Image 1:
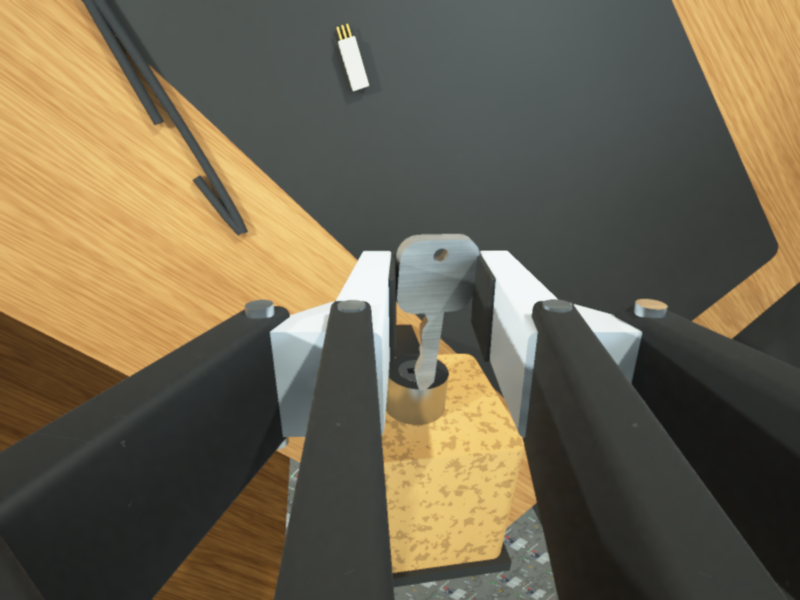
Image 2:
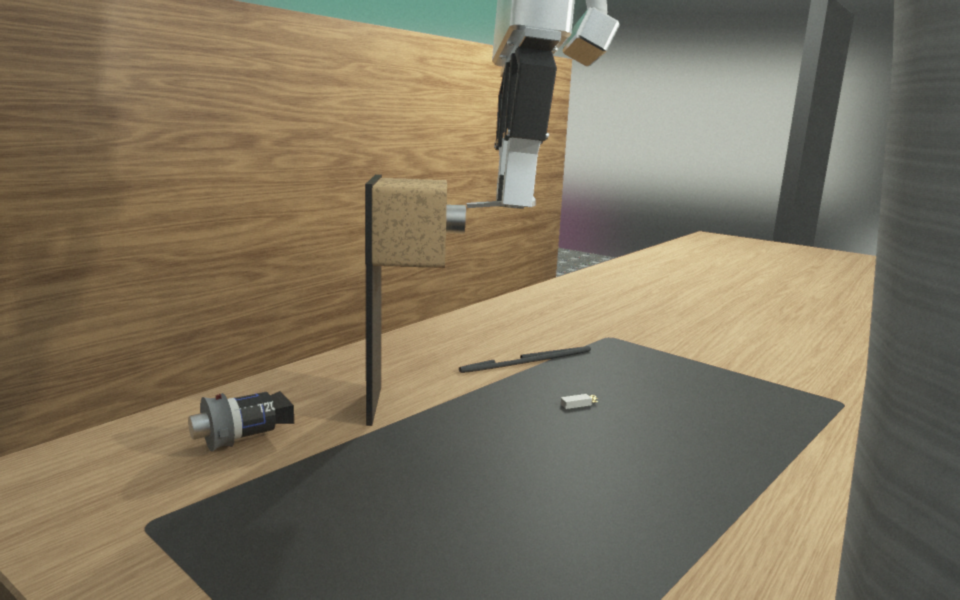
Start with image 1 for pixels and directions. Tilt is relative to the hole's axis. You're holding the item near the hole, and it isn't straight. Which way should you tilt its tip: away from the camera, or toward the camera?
toward
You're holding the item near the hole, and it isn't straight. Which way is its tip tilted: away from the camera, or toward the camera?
away
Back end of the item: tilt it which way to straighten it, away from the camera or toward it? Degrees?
Away from the camera, 6°
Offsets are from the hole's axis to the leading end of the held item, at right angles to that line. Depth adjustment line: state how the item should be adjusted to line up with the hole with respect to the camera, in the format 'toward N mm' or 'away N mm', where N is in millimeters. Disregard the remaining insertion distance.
away 10.0 mm
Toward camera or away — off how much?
10.0 mm toward the camera.
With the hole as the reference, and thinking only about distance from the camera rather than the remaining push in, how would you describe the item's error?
Closer to the camera than the target
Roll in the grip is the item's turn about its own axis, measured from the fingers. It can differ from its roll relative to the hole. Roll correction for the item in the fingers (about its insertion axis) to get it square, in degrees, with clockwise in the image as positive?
14°
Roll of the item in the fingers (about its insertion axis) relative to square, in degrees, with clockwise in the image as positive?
-14°
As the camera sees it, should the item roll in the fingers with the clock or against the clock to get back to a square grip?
with the clock
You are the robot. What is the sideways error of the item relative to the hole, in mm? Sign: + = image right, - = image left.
+1.8 mm
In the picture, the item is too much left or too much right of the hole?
Too much right
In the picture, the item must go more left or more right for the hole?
More left
